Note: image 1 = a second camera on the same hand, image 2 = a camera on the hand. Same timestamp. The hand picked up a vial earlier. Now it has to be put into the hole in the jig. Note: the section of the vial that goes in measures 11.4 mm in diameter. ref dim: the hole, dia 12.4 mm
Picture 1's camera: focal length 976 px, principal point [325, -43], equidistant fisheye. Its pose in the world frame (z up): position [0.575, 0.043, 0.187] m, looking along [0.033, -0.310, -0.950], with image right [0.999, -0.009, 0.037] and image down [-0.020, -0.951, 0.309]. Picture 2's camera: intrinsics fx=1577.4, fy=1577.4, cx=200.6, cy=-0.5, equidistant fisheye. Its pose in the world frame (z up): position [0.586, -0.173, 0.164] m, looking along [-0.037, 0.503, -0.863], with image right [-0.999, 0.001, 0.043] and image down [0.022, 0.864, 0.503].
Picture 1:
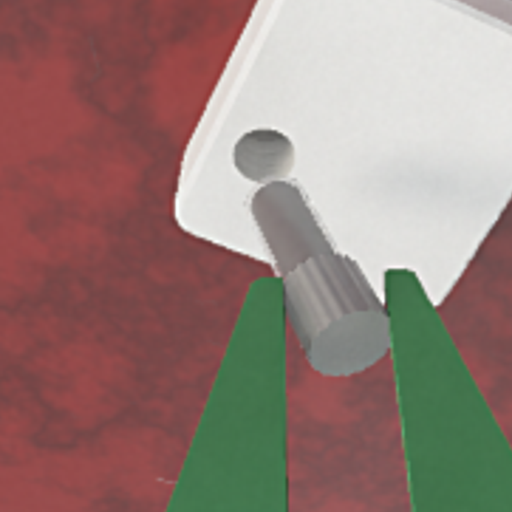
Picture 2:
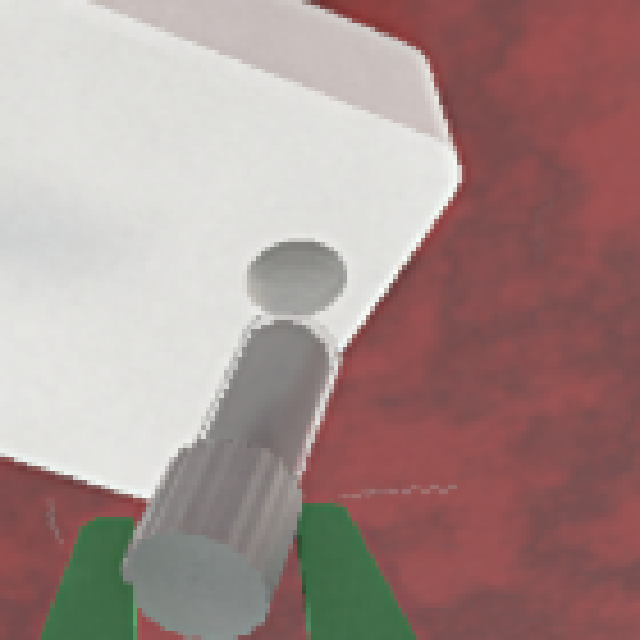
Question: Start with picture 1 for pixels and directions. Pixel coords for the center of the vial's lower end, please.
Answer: [273, 198]
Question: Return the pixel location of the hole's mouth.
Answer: [264, 156]
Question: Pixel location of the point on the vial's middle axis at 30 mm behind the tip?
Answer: [331, 305]
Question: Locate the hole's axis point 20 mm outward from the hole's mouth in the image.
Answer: [262, 212]
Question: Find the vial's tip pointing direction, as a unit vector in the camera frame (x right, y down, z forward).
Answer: [-0.35, -0.38, 0.85]
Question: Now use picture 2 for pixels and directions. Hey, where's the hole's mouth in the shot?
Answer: [296, 279]
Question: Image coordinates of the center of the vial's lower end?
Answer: [291, 347]
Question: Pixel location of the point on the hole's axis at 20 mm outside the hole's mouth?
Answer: [312, 397]
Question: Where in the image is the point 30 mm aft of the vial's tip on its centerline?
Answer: [220, 524]
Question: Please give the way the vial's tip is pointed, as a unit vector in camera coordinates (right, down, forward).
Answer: [0.27, -0.39, 0.88]
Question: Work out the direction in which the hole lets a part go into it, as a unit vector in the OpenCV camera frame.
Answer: [-0.04, -0.50, 0.86]
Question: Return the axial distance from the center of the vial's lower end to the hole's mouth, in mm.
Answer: 13 mm
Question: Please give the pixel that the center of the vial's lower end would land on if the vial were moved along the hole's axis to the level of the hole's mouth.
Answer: [281, 271]
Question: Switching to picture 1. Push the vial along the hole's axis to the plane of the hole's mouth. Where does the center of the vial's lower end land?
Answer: [273, 162]
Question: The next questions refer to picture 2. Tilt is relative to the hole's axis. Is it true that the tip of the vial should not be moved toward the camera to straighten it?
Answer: No
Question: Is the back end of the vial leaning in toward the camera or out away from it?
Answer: toward
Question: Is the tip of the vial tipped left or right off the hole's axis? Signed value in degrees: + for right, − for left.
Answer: 17
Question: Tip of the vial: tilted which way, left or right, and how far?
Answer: 17° to the right
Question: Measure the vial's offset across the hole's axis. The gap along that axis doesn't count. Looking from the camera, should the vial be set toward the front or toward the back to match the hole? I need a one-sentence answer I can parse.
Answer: It should be set toward the back.
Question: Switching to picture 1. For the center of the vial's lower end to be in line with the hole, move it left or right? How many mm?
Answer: left, 2 mm
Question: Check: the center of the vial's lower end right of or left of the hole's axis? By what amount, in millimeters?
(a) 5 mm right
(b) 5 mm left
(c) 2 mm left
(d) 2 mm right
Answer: d
